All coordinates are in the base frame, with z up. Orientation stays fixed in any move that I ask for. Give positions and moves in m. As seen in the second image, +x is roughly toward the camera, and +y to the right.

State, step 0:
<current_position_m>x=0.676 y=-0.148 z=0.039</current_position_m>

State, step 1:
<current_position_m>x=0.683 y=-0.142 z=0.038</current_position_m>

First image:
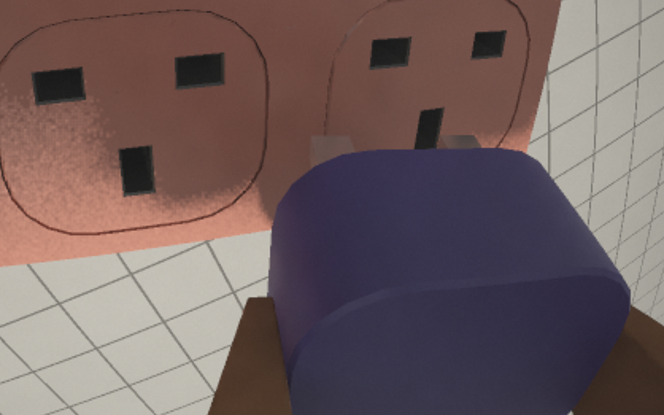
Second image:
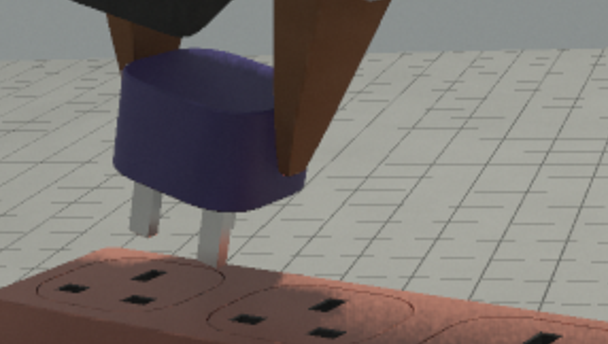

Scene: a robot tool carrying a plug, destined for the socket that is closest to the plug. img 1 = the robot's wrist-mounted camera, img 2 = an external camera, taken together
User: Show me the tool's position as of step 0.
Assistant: x=0.676 y=-0.148 z=0.039
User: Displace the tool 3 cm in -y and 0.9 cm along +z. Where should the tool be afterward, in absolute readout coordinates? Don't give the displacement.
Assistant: x=0.683 y=-0.172 z=0.047
